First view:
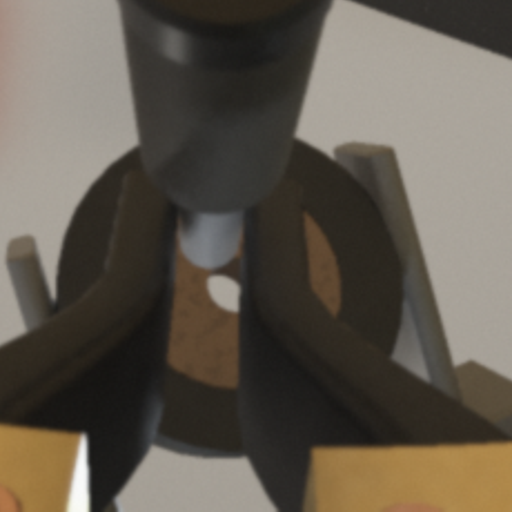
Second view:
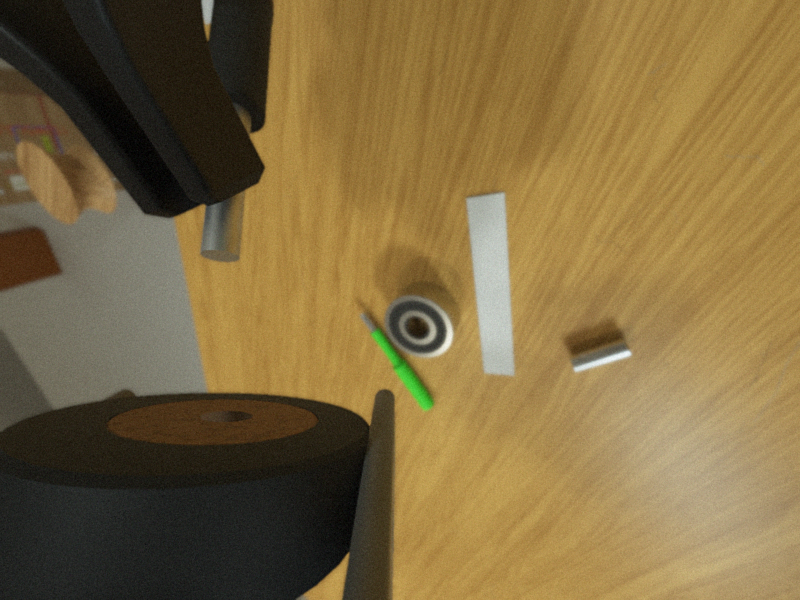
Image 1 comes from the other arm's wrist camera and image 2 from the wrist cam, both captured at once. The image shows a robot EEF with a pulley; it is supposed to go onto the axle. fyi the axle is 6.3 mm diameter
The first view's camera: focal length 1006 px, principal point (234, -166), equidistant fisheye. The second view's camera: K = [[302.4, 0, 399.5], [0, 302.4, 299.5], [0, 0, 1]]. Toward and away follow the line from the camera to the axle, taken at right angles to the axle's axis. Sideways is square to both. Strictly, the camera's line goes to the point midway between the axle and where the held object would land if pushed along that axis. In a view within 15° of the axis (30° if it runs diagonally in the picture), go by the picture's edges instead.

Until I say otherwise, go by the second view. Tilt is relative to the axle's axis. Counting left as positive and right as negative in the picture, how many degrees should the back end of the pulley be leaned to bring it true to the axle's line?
-5°
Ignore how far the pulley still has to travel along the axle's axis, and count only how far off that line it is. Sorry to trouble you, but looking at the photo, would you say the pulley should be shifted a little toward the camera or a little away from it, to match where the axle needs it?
away
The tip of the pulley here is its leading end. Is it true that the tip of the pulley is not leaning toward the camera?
No
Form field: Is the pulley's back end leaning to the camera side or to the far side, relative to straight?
The back end leans 7° to the far side.
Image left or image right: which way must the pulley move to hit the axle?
Image left
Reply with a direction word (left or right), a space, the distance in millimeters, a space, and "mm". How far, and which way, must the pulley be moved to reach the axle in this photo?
left 3.1 mm
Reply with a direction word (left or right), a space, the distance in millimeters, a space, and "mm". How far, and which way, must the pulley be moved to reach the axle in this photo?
left 3.1 mm
